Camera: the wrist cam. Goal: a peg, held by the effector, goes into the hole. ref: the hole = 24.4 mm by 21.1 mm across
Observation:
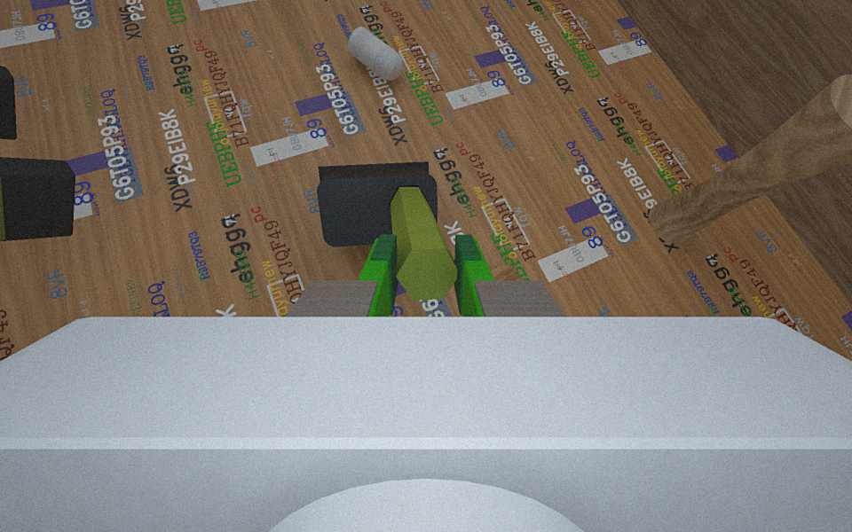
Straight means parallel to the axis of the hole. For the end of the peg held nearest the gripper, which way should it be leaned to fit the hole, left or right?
right

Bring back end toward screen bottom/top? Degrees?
Toward screen top, 3°

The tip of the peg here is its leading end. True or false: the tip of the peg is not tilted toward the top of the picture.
False

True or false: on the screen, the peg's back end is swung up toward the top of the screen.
False
